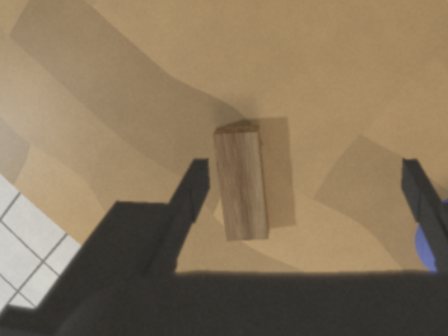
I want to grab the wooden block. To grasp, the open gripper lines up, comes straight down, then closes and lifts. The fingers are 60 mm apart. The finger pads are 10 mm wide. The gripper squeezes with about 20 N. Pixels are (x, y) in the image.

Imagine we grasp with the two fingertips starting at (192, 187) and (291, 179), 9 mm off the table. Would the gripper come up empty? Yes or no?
No
